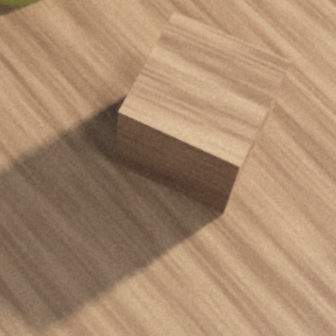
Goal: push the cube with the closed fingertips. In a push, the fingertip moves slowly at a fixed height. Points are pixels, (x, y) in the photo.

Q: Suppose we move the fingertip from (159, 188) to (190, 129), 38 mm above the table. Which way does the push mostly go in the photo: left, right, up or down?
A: up

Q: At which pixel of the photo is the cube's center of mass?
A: (199, 115)

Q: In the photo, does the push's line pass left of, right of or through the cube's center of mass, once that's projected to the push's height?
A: Through it

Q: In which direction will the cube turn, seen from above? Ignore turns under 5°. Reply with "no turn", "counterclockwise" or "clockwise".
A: no turn
